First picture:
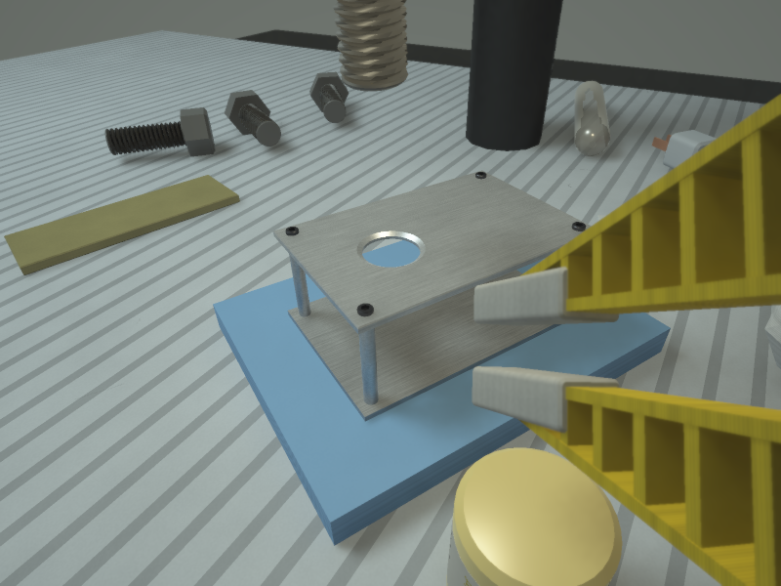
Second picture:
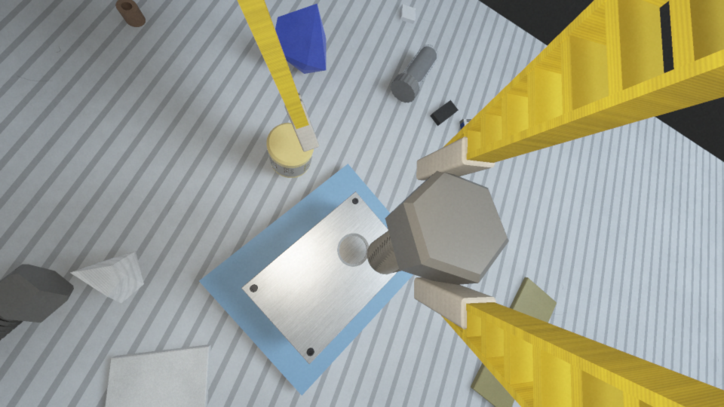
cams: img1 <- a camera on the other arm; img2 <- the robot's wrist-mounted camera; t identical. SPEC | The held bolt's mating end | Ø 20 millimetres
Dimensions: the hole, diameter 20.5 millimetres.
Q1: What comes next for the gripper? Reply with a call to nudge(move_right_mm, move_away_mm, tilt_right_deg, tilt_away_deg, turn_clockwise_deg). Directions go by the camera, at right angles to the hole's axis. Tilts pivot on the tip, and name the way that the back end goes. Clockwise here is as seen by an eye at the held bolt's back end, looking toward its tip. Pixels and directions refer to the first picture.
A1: nudge(3.7, -4.9, 1, 8, 0)

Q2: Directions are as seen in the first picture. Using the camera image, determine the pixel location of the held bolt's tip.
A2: (374, 78)

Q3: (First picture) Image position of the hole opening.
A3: (391, 248)

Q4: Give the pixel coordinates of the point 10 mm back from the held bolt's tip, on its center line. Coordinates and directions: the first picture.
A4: (372, 41)

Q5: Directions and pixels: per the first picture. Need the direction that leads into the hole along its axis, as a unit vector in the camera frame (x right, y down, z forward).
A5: [0.02, 0.80, 0.60]

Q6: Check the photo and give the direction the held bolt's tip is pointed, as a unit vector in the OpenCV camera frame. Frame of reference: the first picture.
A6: [0.04, 0.71, 0.70]

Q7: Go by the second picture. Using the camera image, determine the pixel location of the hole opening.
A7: (353, 249)

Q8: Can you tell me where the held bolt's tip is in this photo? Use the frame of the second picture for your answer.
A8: (384, 255)

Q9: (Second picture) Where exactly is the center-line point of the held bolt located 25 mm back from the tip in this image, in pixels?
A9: (401, 248)

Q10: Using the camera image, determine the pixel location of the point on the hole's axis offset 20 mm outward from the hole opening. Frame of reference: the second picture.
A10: (360, 249)

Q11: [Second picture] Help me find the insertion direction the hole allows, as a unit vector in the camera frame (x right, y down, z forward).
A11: [-0.27, 0.19, 0.94]

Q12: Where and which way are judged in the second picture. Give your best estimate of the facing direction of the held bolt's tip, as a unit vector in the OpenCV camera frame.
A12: [-0.26, 0.33, 0.91]

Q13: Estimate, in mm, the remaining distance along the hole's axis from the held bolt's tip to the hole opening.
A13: 55 mm

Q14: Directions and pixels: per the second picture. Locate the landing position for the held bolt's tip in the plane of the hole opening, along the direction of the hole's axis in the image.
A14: (359, 255)

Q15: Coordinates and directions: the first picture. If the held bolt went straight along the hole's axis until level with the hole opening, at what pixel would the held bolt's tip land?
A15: (380, 241)

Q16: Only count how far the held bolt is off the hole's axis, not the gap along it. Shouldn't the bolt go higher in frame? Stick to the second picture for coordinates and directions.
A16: Yes

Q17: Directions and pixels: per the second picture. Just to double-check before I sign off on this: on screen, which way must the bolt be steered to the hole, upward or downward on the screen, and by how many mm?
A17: Upward, 4 mm
